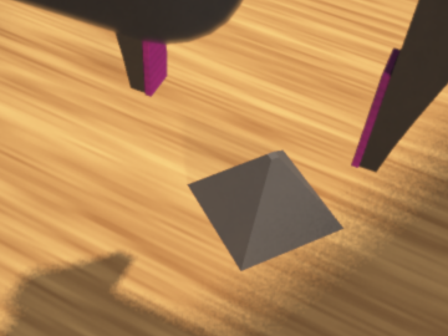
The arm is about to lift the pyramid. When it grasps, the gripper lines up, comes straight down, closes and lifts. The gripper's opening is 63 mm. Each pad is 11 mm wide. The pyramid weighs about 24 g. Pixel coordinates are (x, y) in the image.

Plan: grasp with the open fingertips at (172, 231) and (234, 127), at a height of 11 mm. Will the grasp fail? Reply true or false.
true
